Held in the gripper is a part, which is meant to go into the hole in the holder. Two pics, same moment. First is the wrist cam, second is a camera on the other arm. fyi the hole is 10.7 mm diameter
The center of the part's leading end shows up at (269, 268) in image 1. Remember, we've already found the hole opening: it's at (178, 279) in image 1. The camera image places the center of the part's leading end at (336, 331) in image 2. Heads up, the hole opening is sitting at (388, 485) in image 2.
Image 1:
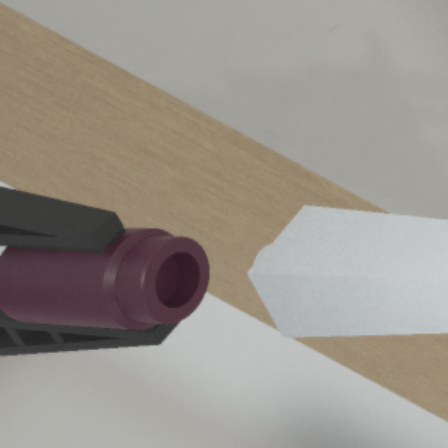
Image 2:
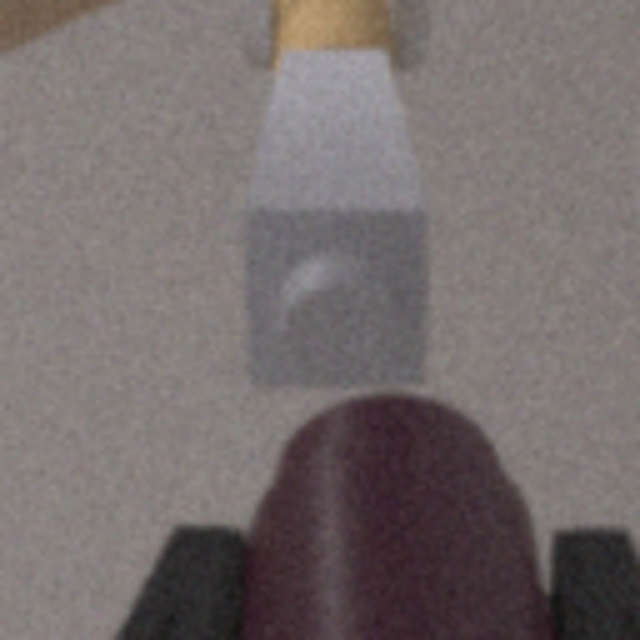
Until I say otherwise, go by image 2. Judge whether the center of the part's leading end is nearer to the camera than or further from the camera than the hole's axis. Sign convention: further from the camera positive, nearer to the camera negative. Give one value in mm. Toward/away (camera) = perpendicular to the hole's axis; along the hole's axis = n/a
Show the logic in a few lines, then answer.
Image 2: leading end at (336, 331), hole at (388, 485)
Image 1: leading end at (269, 268), hole at (178, 279)
Let g be the gap along the axis, d the offset away from image 2's camera, and s the offset to the right in image 2
s ≈ -3.6 mm
In image 2 it looks 13.2 mm out along the axis: 0.57 g - 0.82 d - 0.02 s = 13.2
In image 1 it looks 14.6 mm out along the axis: 0.7 g + 0.5 d + 0.51 s = 14.6
Solving: g = 23.3 mm, d = 0.2 mm
So: 0.2
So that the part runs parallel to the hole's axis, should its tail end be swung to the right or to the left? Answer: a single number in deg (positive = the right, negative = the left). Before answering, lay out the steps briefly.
Leading end at (336, 331)
50 mm back along its center line: (334, 103)
If it were straight, that would be at (334, 103)
The difference has a component of 0.0 px to the left
At about 9.14 px/mm, that's 0.0 / 9.14 = 0.0 mm
Its tail end leans asin(0.0 / 50) = 0° that way
So: 0
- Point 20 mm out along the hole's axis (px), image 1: (262, 283)
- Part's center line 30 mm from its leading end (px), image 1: (413, 274)
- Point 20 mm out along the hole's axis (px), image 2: (381, 347)
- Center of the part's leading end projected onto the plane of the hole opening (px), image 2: (337, 488)
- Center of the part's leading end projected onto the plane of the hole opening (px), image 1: (170, 265)
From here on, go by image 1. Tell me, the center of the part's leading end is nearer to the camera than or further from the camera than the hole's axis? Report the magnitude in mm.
Nearer, 2.4 mm
